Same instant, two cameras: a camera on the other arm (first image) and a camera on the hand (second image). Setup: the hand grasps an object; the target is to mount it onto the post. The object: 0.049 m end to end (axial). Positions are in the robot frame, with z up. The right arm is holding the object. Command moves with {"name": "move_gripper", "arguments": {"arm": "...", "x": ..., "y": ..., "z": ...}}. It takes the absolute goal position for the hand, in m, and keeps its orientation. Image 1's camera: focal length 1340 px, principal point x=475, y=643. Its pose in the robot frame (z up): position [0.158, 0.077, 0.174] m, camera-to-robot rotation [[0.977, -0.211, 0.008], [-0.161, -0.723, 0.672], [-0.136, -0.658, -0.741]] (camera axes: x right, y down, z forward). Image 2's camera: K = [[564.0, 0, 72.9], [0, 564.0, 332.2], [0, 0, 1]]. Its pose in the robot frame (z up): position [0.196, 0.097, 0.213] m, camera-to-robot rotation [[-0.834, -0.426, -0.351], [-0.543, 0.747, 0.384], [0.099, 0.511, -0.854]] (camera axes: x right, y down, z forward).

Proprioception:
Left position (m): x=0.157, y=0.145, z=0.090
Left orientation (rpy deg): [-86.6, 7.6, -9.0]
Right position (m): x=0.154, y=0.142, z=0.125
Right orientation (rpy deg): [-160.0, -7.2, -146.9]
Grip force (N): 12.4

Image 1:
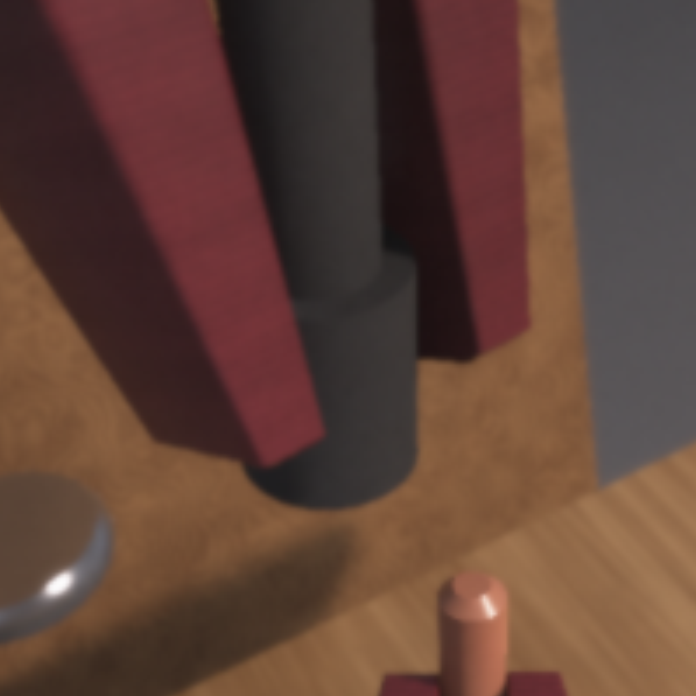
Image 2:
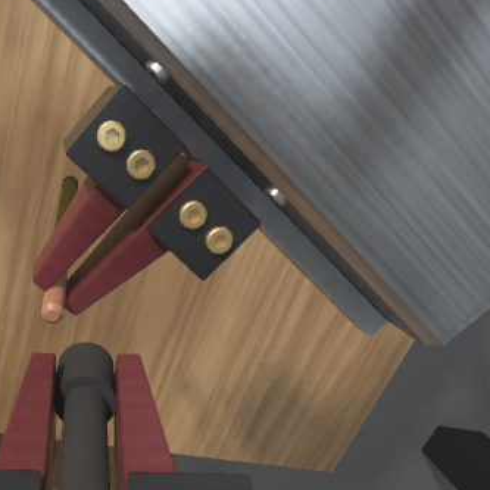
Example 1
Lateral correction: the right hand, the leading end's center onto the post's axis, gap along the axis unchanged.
{"name": "move_gripper", "arguments": {"arm": "right", "x": 0.163, "y": 0.142, "z": 0.124}}
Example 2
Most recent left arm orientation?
[-86.6, 7.6, -9.0]
